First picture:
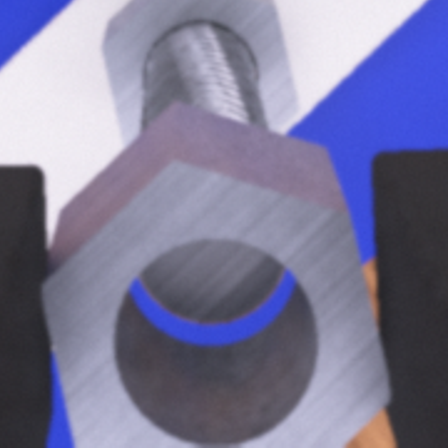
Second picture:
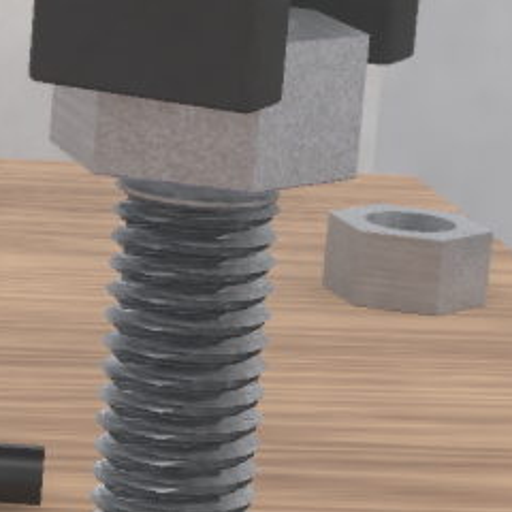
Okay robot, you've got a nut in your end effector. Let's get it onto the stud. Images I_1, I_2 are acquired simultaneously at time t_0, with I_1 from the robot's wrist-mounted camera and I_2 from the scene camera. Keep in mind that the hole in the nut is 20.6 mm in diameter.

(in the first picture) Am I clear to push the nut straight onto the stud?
Yes. It's lined up and straight, so guide it straight on.
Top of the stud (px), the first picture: (210, 245)
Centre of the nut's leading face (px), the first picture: (210, 255)
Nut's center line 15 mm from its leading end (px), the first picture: (215, 330)
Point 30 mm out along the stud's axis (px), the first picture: (219, 412)
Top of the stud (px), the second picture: (199, 180)
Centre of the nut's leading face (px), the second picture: (200, 160)
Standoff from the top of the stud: 2.4 mm
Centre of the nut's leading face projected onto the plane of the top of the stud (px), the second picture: (199, 180)
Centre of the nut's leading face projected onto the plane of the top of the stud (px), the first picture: (210, 245)
